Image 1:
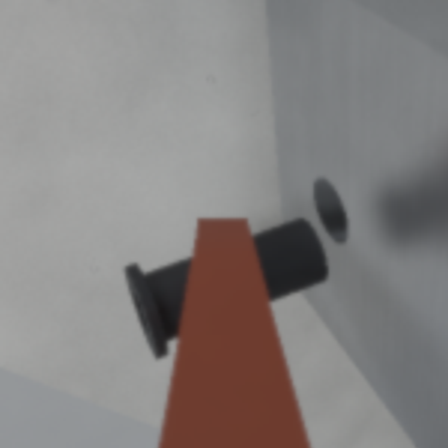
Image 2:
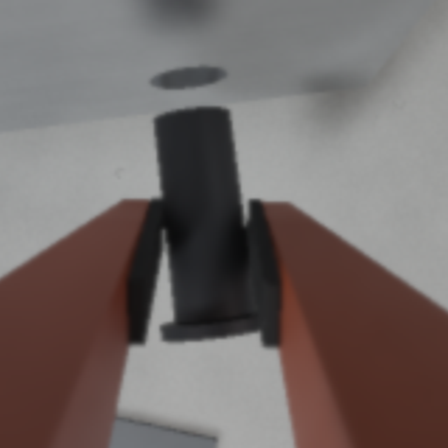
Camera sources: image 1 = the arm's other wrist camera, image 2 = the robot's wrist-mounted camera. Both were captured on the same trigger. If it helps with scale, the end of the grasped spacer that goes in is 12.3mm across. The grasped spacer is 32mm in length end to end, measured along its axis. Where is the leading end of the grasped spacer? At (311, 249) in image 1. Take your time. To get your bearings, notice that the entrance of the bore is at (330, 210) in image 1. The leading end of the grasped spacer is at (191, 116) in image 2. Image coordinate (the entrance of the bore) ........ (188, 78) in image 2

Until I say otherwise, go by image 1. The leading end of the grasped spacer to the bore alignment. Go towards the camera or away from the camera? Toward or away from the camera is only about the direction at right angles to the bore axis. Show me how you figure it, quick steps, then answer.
Image 1: tip at (311, 249), bore at (330, 210)
Image 2: tip at (191, 116), bore at (188, 78)
Let g be the gap along the axis, d the offset away from image 1's camera, and s the offset downward in image 1
s ≈ 5.6 mm
In image 1 it looks 5.6 mm out along the axis: 0.93 g + 0.37 d - 0.01 s = 5.6
In image 2 it looks -0.2 mm across the axis (right is positive): 0.71 d + 0.71 s = -0.2
Solving: g = 8.4 mm, d = -5.9 mm
=> Away

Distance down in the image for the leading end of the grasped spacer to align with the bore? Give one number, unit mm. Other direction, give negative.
-5.6
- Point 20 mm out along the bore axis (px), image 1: (234, 244)
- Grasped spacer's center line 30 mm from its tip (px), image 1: (154, 307)
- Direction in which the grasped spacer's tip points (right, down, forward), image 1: [0.92, -0.31, 0.24]
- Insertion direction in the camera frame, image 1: [0.92, -0.31, 0.24]
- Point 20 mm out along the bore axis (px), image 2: (202, 194)
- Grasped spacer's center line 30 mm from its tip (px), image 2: (215, 314)
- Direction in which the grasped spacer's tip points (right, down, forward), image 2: [-0.12, -0.97, 0.23]
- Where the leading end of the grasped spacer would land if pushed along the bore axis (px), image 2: (185, 65)
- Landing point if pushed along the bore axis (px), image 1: (352, 234)

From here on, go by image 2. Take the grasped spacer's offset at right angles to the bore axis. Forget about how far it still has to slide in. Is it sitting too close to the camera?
Yes

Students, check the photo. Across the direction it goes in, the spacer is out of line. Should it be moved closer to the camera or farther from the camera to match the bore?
Farther
